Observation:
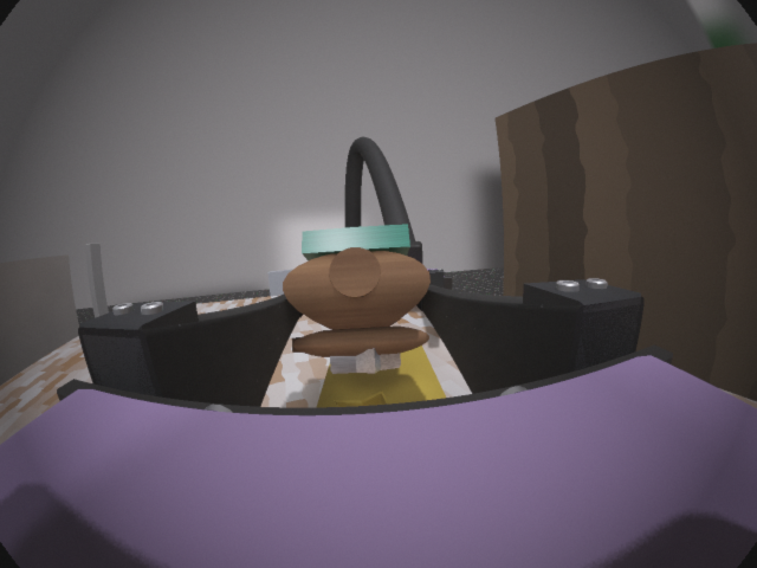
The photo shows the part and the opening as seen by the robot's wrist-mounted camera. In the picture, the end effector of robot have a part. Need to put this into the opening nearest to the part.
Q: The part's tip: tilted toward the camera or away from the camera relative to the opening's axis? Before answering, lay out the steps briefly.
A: If it were straight, the part would be seen about 63° from end-on
It's seen about 84° from end-on
Its tail end leans 84 - 63 = 21° away from the camera, so its tip points toward the camera
Final answer: Toward

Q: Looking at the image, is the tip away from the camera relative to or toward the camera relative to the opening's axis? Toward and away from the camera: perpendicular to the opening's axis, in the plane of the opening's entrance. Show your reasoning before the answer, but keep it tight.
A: Tip at (364, 370), opening at (369, 413)
Gap along the axis ≈ 23.6 mm
Pushed straight in, it lands at (366, 410)
Its miss has a component of 2.8 px away from the camera
Scale that way ≈ 1.12 px/mm
Offset = 2.8 / 1.12 = 2.5 mm
Final answer: Away

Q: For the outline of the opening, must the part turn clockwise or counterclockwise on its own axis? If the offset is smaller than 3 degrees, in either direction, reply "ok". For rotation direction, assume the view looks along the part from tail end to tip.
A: ok

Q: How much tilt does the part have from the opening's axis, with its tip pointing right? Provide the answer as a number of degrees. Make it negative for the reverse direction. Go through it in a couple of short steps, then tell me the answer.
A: Tip at (364, 370)
50 mm back along its center line: (357, 266)
If it were straight, that would be at (357, 263)
The difference has a component of 0.3 px left
At about 2.18 px/mm, that's 0.3 / 2.18 = 0.1 mm
Its tail end leans asin(0.1 / 50) = 0° that way
Final answer: 0

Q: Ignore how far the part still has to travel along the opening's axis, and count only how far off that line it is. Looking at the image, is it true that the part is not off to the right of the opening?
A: Yes

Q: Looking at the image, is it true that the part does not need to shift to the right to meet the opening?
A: No
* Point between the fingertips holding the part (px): (360, 296)
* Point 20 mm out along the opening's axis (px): (366, 379)
